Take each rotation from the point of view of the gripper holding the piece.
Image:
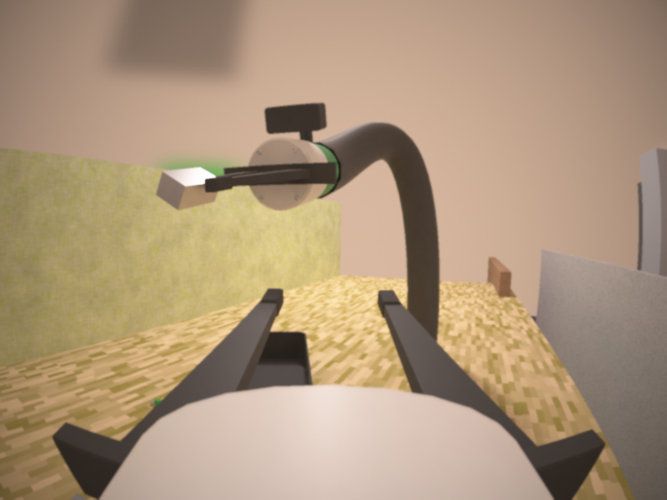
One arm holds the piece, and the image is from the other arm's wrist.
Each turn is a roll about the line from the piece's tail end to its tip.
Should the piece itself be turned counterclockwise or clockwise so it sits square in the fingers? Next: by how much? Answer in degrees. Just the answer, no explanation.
Clockwise, 29 degrees
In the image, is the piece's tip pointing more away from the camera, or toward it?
Toward
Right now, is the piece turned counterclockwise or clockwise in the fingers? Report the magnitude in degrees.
Counterclockwise, 29 degrees
